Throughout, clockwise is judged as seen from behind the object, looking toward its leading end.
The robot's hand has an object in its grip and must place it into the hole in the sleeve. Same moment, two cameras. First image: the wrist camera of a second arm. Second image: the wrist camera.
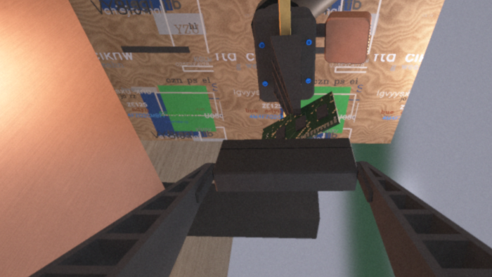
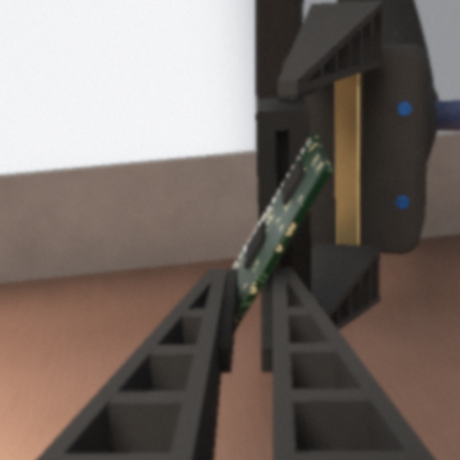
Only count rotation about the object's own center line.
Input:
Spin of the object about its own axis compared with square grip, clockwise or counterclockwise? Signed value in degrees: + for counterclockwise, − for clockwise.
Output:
-31

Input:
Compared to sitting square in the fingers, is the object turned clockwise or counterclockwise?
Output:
clockwise
